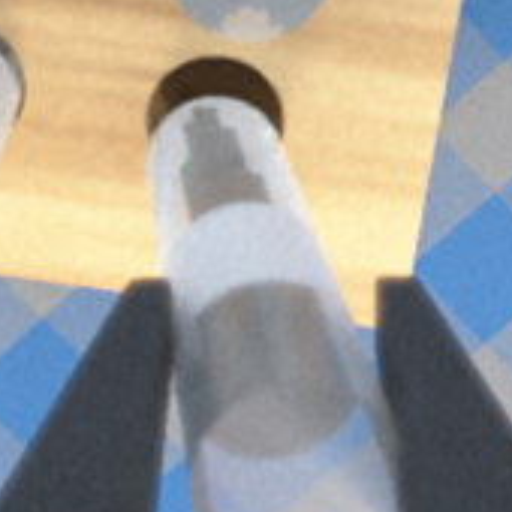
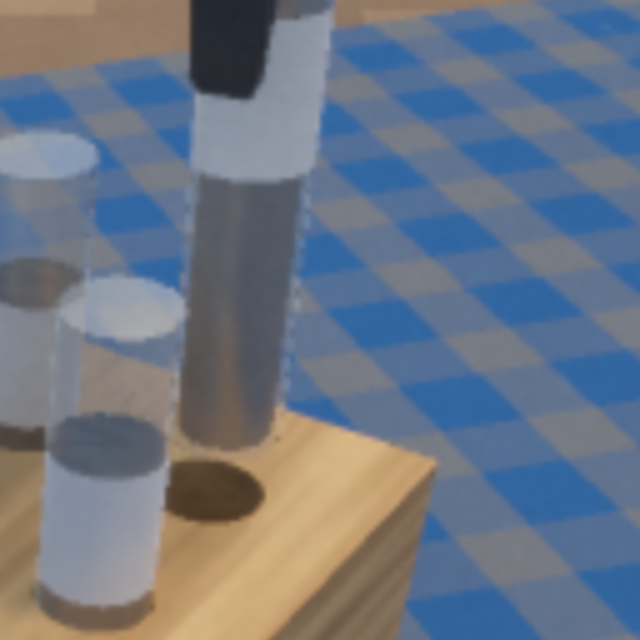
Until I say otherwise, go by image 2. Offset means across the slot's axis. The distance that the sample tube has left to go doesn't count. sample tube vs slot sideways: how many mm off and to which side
0.9 mm, right

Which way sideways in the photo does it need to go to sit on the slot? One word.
left

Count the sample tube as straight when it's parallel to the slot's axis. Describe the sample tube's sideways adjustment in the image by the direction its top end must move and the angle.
Right, 2°

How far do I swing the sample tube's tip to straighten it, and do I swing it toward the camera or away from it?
6°, away from the camera
